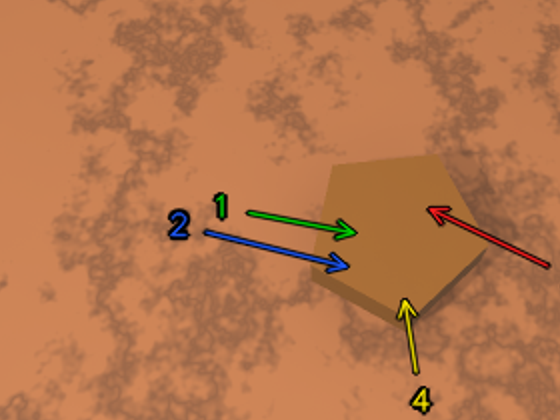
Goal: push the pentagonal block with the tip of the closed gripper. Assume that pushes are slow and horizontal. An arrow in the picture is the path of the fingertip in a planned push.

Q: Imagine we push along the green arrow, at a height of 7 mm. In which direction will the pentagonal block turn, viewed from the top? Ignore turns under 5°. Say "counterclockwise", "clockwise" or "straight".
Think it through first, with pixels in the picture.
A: The push goes from (248, 212) to (353, 232).
In the picture, it goes mostly right.
The center of mass is at (393, 236).
The push's line passes through the center of mass.
Pushing right, through the center of mass, slides it with almost no turn.
Answer: straight
